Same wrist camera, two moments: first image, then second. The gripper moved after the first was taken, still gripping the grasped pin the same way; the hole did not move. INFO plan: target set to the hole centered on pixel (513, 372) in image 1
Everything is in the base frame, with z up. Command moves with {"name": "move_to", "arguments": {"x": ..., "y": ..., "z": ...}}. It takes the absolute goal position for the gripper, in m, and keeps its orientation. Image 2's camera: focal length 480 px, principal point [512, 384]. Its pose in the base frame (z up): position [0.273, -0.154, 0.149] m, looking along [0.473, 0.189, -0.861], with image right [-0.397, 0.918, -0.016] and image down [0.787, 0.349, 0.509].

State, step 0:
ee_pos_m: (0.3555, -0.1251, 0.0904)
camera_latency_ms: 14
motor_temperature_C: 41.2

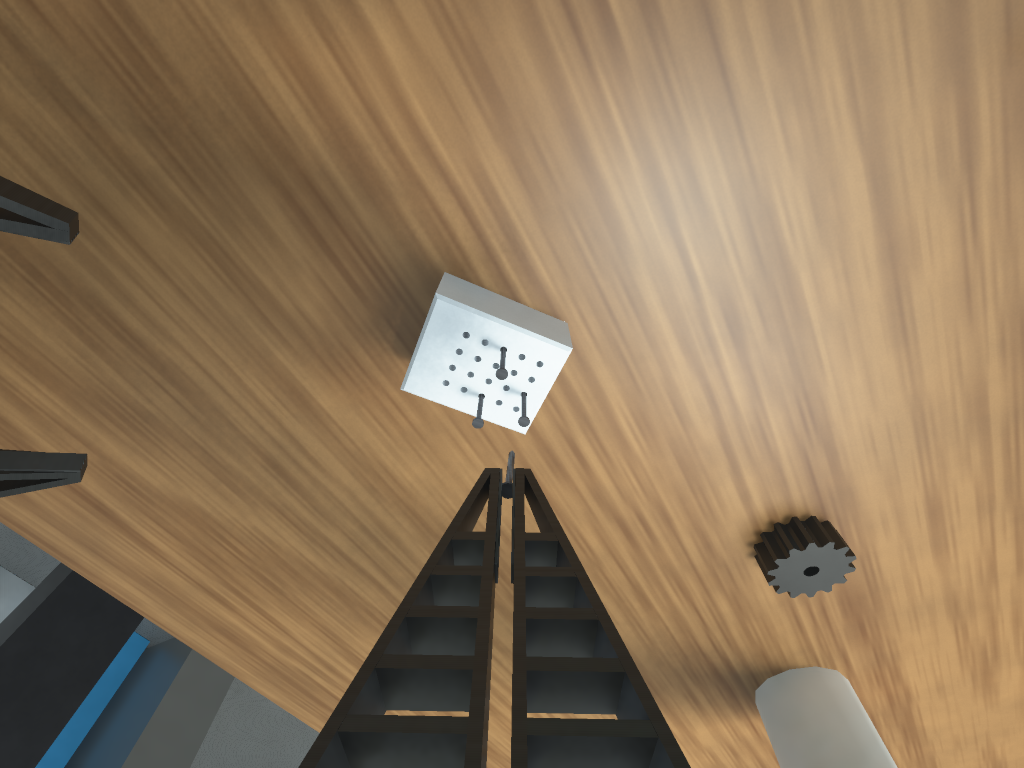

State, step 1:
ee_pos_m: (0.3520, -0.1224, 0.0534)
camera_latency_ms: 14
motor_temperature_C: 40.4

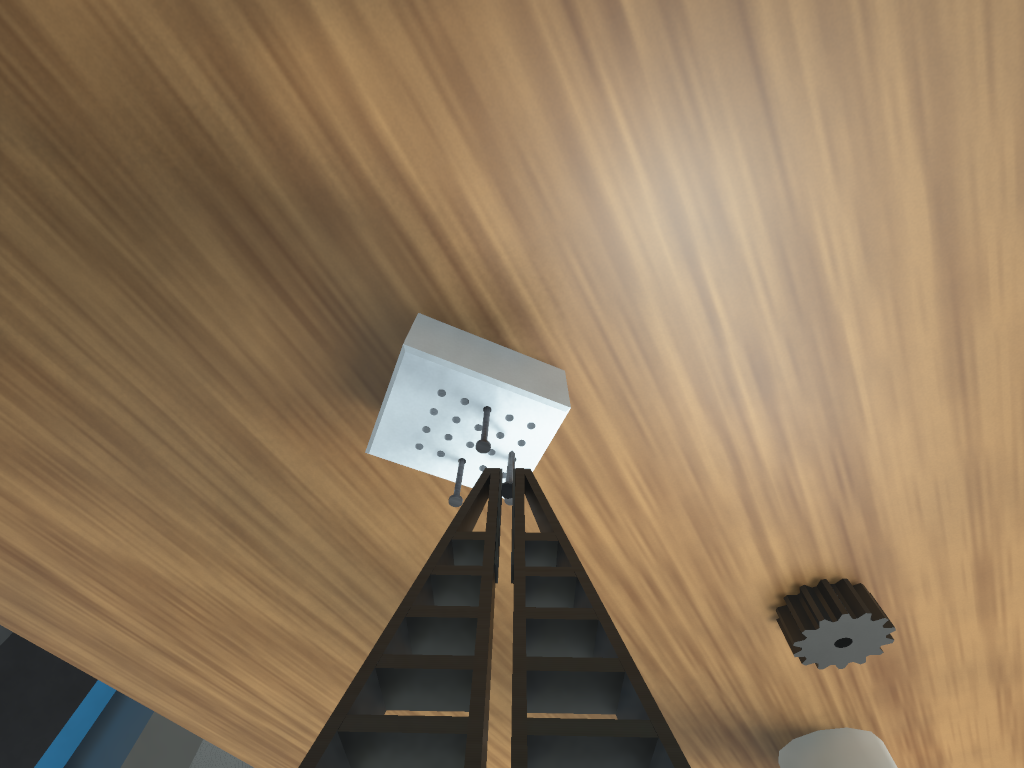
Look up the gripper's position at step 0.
(0.3555, -0.1251, 0.0904)

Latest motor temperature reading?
40.4 C
